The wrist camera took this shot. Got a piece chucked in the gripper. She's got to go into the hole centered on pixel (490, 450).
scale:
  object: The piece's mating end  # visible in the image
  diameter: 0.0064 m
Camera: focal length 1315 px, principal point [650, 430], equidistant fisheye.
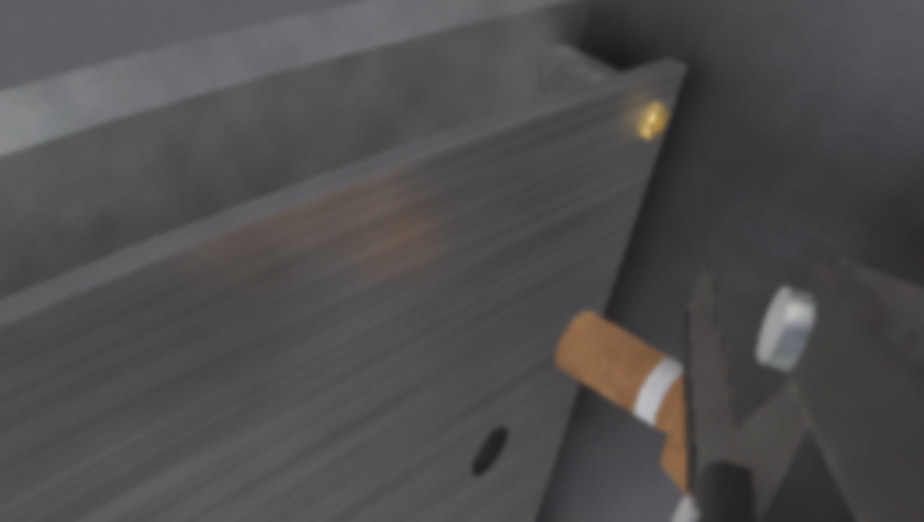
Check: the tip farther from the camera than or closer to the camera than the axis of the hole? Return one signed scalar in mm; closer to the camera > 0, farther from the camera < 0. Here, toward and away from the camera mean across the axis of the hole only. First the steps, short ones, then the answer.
Tip at [573, 338], hole at [490, 450]
Gap along the axis ≈ 9.4 mm
Pushed straight in, it lands at [500, 294]
Its miss has a component of 74.4 px closer to the camera
Scale that way ≈ 3.47 px/mm
Offset = 74.4 / 3.47 = 21.4 mm
Final answer: +21.4

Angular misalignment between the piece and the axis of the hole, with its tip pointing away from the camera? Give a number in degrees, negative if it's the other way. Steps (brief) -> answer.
If it were straight, the piece would be seen about 70° from end-on
It's seen about 70° from end-on
Its back end leans 70 - 70 = 0°
Final answer: 0

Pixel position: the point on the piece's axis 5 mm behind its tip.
[614, 363]

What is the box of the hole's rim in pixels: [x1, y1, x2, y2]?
[472, 425, 508, 475]

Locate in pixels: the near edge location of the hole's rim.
[480, 446]

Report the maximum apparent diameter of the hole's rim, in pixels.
59 px

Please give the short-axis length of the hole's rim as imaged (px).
21 px

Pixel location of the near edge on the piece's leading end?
[565, 330]

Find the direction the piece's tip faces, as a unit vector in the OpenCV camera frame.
[-0.82, -0.50, 0.27]

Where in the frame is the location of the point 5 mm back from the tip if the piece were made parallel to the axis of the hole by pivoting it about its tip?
[614, 363]

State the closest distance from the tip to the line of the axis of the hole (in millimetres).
26.2 mm
